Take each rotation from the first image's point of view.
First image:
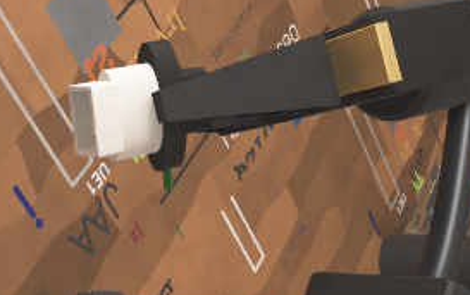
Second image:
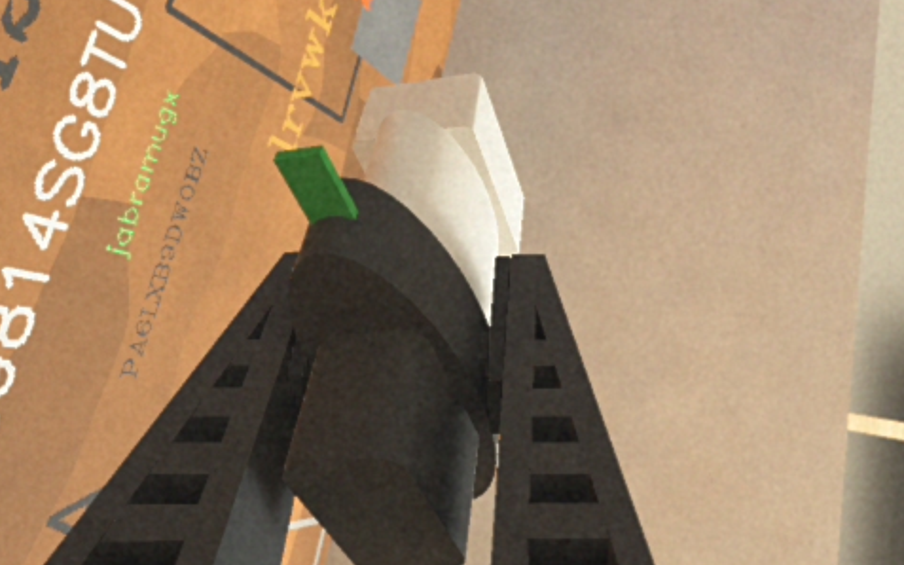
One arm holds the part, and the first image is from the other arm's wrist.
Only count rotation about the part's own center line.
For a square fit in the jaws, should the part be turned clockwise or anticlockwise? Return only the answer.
anticlockwise
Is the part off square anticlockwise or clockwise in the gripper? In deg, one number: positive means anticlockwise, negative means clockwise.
-13
